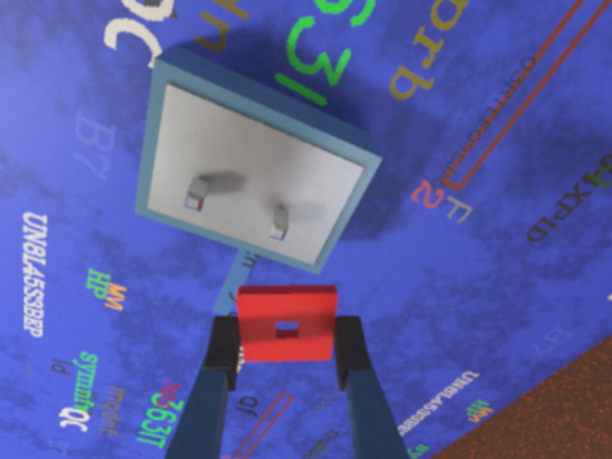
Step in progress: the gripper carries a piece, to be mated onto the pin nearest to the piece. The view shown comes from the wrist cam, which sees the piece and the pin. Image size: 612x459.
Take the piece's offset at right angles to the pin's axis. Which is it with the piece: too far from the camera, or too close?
Too far from the camera, 2.2 mm.

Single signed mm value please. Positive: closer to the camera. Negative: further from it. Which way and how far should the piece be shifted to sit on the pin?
2.2

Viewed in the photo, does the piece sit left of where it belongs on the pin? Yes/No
No

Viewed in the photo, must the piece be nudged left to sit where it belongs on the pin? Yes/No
Yes

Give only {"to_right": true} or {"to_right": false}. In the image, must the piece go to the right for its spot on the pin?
{"to_right": false}

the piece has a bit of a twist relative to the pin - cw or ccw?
ccw
